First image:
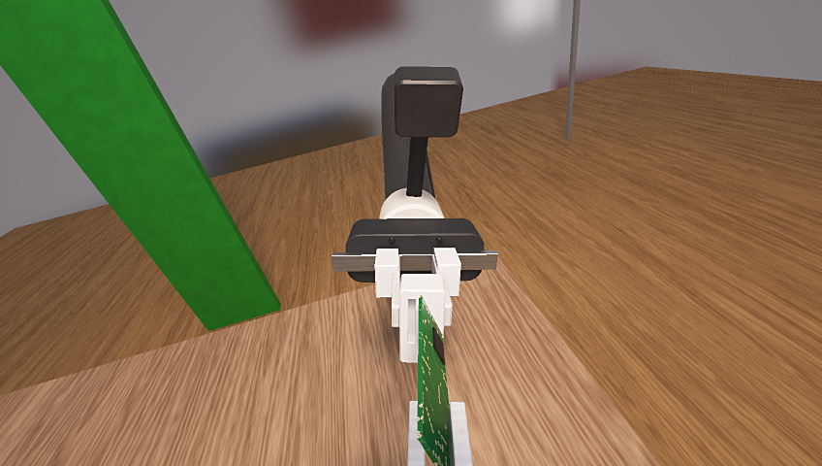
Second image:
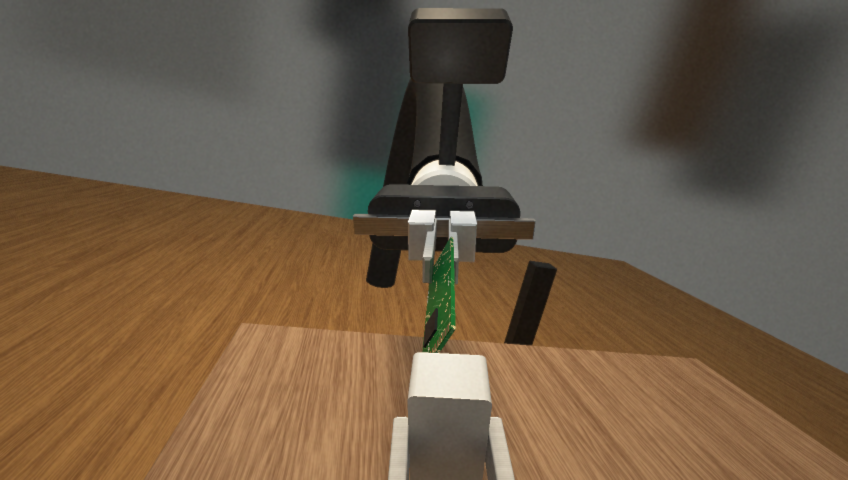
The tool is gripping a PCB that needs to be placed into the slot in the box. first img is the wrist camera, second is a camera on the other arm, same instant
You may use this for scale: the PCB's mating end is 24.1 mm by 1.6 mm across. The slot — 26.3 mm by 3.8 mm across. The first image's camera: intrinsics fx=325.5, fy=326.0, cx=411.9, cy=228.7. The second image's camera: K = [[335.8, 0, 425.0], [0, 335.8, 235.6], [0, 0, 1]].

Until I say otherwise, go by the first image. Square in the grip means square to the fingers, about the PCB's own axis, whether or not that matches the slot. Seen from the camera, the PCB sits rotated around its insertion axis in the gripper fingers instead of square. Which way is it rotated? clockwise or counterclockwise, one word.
counterclockwise
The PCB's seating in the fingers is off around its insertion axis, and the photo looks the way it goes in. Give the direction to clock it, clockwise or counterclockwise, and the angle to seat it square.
clockwise, 25°
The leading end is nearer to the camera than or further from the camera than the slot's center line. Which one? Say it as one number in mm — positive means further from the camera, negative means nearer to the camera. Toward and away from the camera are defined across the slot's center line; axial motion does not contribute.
-9.4
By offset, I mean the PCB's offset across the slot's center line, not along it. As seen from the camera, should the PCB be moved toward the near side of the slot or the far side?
far
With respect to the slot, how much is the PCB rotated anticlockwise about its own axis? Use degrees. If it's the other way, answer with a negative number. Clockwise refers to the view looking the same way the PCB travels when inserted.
25
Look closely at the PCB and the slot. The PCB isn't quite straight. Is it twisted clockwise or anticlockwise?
anticlockwise
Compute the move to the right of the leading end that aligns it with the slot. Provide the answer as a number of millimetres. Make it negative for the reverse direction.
-9.3
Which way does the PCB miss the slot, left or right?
right
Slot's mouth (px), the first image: (411, 321)
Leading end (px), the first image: (430, 315)
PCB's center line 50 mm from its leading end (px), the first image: (435, 409)
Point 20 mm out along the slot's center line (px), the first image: (410, 349)
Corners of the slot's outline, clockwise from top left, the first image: (407, 299), (415, 299), (415, 342), (407, 342)
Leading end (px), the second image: (437, 353)
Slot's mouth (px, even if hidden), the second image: (463, 394)
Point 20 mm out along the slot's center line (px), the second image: (461, 349)
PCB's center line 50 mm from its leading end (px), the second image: (440, 273)
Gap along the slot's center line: 7.8 mm
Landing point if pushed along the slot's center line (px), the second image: (436, 371)
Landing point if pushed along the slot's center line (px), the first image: (430, 305)
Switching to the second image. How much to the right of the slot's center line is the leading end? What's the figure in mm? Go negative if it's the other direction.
-8.8
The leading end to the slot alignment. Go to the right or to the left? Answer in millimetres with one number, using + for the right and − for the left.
8.8
